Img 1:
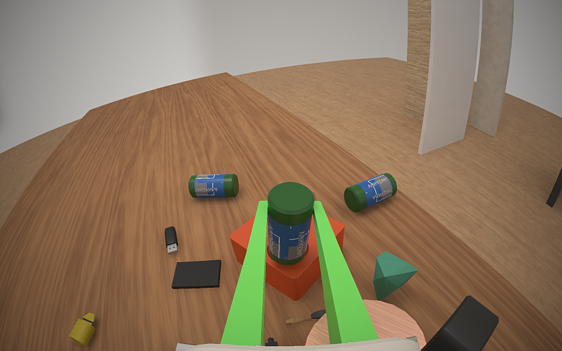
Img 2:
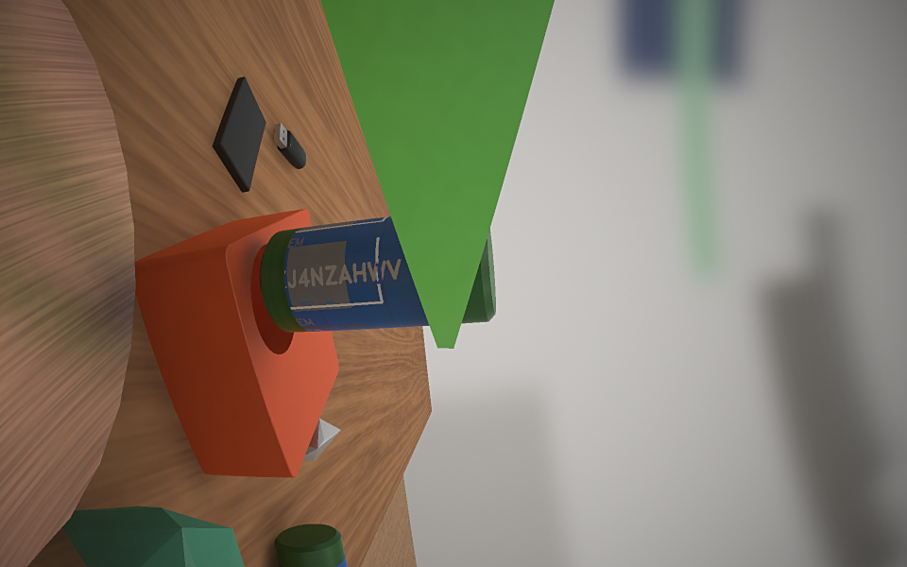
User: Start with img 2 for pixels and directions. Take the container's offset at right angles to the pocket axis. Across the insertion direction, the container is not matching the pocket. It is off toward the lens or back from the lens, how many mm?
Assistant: Toward the lens, 8 mm.
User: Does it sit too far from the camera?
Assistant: No.
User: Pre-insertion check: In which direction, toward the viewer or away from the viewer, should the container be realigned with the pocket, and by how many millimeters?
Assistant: Away from the viewer, 8 mm
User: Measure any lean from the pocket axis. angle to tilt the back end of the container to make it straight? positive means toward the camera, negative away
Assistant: -8°
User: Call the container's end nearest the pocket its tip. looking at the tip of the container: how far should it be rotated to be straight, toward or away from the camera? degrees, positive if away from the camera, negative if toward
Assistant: -8°
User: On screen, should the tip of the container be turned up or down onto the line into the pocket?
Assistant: down
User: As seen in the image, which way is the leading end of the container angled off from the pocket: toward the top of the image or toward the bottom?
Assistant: top
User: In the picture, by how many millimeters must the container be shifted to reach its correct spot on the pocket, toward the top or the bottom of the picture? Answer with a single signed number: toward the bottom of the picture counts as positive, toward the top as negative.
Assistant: +6 mm
